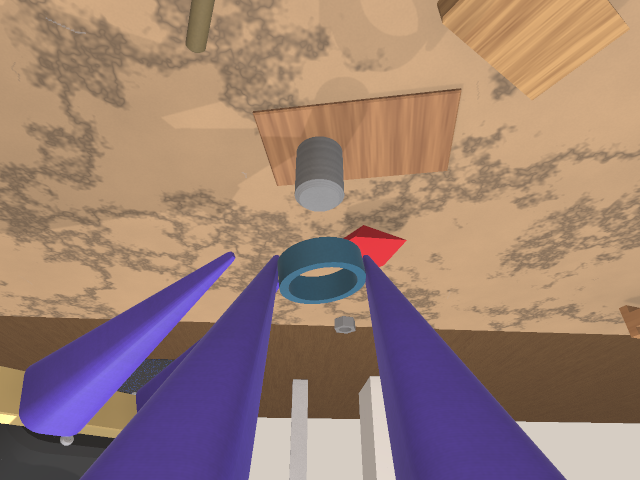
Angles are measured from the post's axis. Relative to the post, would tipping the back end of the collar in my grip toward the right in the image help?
No
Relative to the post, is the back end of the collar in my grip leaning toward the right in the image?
Yes
